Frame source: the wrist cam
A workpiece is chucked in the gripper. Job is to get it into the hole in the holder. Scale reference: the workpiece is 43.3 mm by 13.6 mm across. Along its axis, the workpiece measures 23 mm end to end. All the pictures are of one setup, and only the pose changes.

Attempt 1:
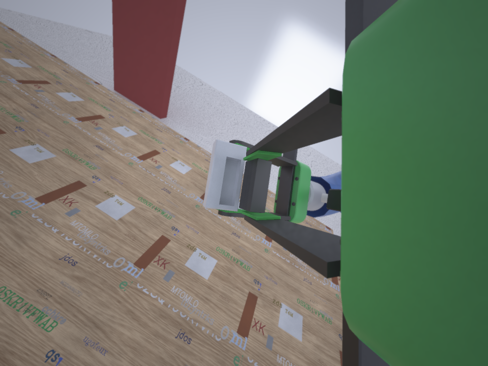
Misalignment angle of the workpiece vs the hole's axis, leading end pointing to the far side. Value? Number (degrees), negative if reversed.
-3.5
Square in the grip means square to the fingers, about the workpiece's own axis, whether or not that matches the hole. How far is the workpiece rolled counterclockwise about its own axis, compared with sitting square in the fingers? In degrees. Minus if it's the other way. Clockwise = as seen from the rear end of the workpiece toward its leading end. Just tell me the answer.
-6.8
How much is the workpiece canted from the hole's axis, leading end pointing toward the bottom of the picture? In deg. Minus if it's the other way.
-1.3
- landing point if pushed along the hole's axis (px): (247, 185)

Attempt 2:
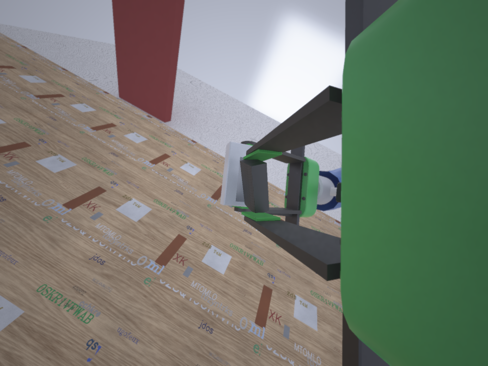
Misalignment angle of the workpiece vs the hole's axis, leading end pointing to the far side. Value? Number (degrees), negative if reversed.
-3.1
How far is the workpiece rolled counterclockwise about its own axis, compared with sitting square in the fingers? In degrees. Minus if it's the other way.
16.7
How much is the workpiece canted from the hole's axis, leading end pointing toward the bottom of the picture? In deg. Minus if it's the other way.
-19.3
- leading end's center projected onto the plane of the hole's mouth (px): (245, 182)

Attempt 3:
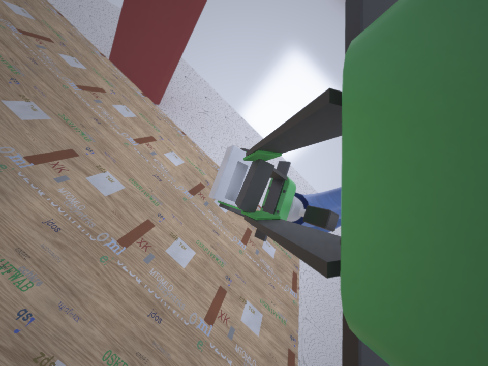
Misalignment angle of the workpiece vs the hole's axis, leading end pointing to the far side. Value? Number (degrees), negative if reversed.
16.6
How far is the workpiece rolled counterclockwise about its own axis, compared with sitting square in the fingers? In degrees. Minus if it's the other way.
-20.3
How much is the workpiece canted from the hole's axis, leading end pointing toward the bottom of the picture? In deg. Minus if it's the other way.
-4.0
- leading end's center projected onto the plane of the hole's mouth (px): (235, 183)

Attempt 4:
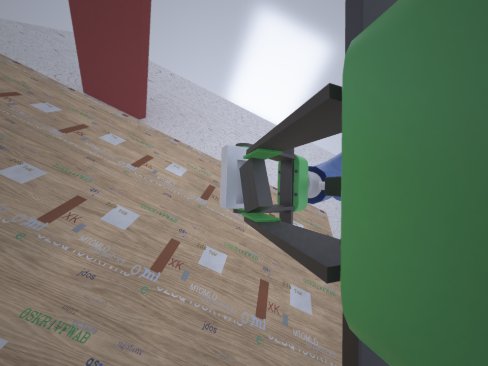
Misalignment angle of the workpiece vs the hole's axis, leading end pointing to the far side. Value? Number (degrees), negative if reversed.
-4.4
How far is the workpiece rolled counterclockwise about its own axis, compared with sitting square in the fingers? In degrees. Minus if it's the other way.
-0.6
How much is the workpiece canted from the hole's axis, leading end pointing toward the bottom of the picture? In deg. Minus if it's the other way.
20.3
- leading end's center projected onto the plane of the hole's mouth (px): (242, 190)

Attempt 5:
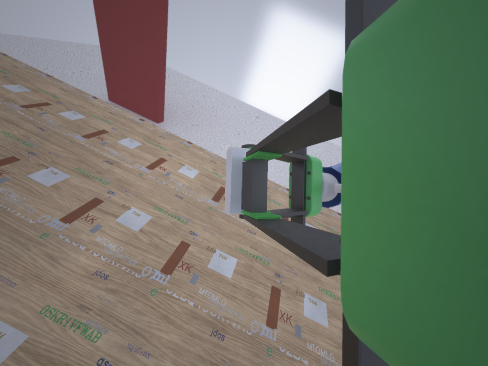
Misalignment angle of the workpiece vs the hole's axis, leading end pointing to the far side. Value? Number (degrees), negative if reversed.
0.0
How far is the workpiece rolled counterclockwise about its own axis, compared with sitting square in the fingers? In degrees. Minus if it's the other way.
0.0
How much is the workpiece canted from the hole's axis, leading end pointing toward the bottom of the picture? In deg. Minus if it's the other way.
0.0
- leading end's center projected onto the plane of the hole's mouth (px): (248, 185)
